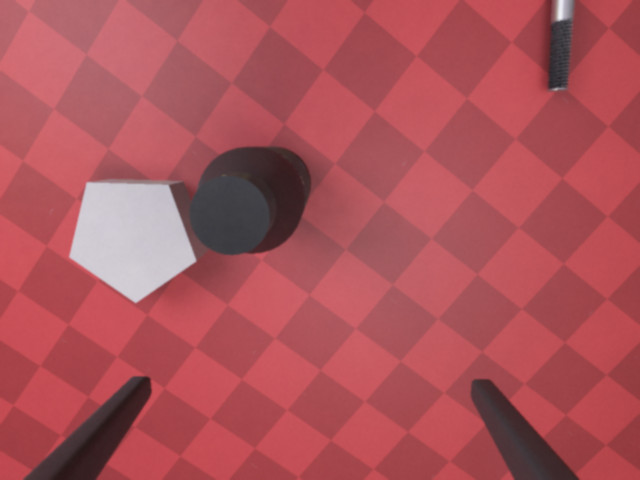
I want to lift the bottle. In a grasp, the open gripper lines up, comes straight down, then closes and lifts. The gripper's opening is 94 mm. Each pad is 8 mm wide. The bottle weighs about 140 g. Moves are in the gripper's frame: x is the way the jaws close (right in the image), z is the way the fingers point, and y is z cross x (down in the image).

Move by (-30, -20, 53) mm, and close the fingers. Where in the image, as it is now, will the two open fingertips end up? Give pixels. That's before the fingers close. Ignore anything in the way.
(125, 270) and (355, 271)

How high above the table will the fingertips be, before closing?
112 mm

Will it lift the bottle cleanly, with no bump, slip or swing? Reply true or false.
false

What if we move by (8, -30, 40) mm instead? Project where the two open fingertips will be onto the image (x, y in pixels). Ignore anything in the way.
(209, 254) and (463, 255)

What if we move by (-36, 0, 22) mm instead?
(73, 350) and (344, 352)

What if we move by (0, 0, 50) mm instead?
(200, 319) and (430, 320)
